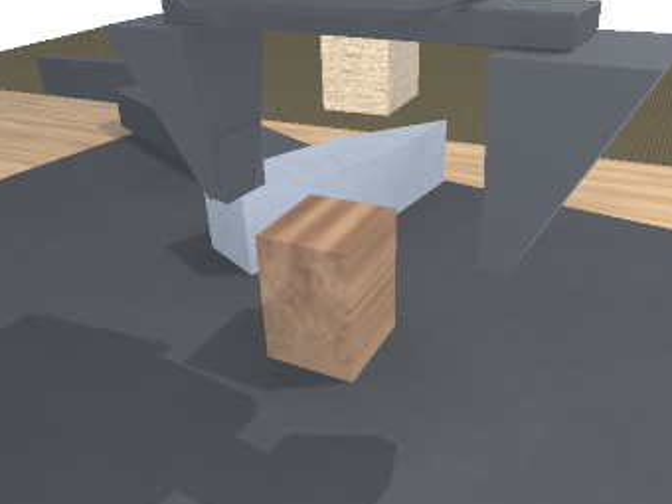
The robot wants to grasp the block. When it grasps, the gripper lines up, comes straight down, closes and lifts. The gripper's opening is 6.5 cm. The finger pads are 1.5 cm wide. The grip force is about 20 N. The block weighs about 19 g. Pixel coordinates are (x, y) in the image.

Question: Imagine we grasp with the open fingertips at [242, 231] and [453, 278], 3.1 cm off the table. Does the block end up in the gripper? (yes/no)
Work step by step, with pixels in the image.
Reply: Way in: clear.
The fingers overlap it by 0.9 cm from their tips.
Width at the pads: 2.7 cm
Once gripped, the pads press on it head-on.
Weight: about 19 g
Center of mass: [330, 284], 0.0 cm horizontally from the middle of where it's gripped
The pads can hold that.
Answer: yes
